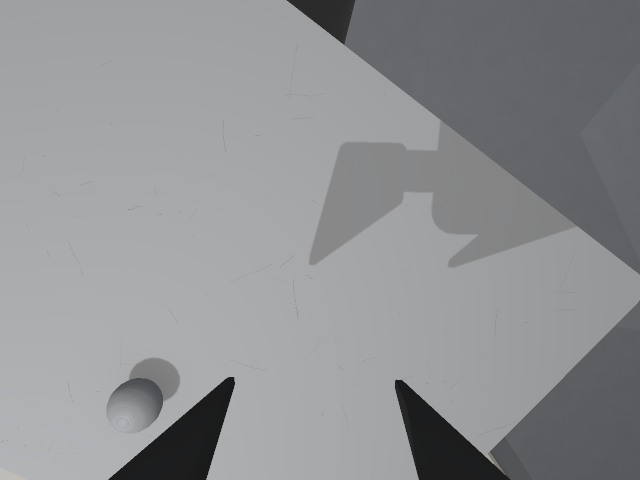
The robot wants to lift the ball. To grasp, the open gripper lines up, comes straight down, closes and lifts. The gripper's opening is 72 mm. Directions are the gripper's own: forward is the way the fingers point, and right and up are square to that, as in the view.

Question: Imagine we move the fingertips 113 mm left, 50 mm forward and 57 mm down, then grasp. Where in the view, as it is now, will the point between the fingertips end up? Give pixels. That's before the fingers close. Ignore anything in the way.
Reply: (133, 407)

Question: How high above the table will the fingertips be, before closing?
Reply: 16 mm

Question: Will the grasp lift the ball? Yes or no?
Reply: Yes
